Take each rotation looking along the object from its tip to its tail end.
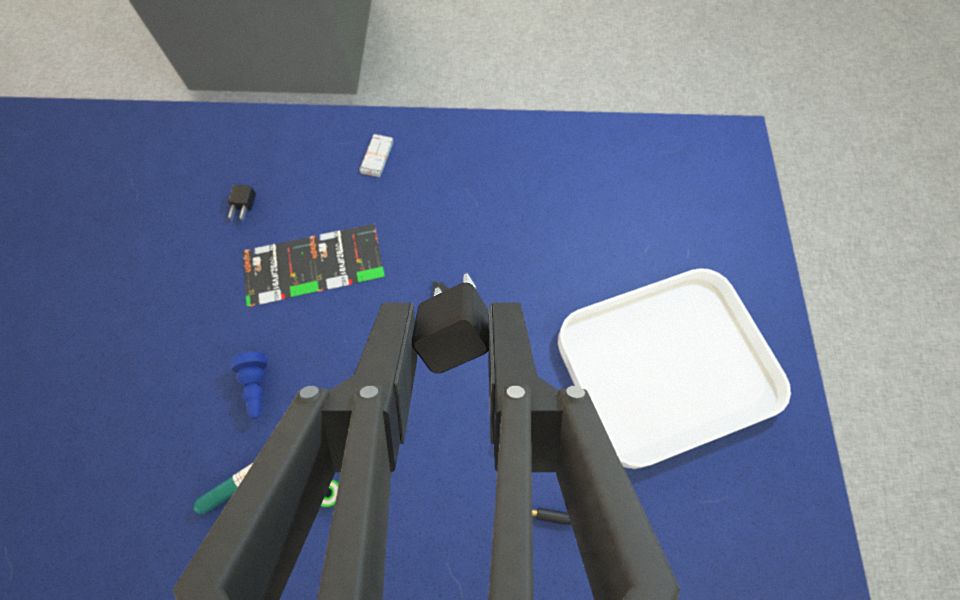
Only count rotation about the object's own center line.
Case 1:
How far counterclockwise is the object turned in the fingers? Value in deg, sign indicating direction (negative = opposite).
-29
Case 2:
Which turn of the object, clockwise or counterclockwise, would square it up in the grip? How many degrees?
counterclockwise, 29 degrees
